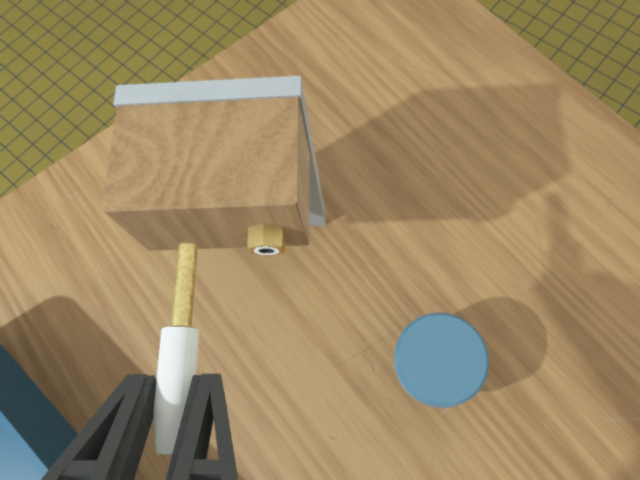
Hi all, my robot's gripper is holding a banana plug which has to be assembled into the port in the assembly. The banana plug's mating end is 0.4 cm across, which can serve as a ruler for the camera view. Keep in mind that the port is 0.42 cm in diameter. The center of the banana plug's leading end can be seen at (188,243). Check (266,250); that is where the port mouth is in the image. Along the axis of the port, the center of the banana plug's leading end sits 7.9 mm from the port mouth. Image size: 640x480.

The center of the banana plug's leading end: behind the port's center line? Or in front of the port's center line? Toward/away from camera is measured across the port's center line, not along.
In front
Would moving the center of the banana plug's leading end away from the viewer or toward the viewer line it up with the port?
Away
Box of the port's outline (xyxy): [258, 248, 274, 253]
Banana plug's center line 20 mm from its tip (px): (179,340)
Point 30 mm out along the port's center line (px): (262,368)
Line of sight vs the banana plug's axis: 70°
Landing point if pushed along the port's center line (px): (191,209)
